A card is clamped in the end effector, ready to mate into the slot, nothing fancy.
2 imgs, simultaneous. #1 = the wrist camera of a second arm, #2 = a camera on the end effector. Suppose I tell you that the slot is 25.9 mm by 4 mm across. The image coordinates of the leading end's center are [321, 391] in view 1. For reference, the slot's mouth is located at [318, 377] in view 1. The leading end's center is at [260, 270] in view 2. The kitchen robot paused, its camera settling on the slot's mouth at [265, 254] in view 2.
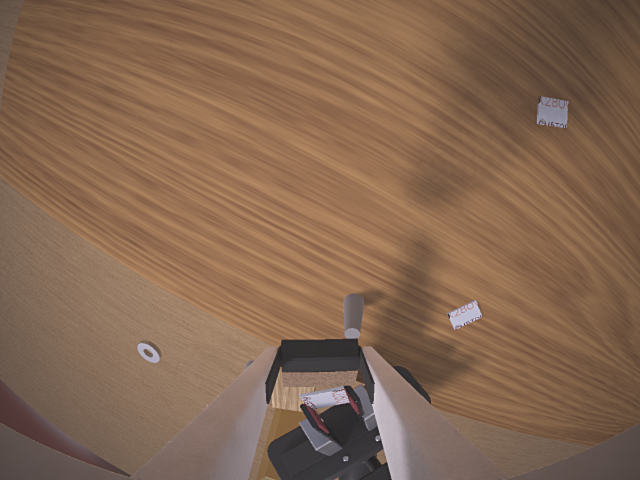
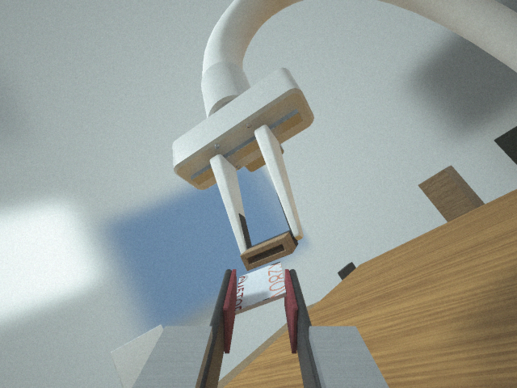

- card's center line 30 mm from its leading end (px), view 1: [330, 403]
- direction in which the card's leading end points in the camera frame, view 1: [-0.18, -0.66, -0.73]
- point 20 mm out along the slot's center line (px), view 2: [255, 265]
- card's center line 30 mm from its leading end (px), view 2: [260, 301]
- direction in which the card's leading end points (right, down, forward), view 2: [0.00, -0.20, 0.98]
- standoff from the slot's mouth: 22 mm
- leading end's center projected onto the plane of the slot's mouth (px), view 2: [270, 258]
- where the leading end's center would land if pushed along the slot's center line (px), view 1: [323, 370]
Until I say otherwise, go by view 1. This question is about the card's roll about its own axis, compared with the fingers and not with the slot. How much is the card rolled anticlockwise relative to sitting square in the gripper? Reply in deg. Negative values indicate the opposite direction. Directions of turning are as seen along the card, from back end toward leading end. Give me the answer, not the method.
22
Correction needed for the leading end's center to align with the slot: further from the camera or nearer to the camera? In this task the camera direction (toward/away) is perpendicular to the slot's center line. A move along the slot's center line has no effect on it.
nearer
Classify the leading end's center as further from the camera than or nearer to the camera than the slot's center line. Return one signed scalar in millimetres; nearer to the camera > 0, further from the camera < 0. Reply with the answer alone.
-4
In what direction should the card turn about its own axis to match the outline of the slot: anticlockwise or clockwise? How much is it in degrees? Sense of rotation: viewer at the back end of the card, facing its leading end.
anticlockwise, 5 degrees
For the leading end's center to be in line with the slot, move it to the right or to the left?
left
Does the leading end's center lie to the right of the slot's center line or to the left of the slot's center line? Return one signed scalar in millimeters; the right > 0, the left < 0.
2
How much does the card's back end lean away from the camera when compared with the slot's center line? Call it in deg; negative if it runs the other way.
13
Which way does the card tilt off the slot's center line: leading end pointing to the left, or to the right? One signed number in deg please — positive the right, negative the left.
-12
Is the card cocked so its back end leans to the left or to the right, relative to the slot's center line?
right
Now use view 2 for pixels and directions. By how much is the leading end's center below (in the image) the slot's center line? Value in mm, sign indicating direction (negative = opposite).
2
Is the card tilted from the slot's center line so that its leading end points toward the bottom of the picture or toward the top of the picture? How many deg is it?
up, 4 degrees
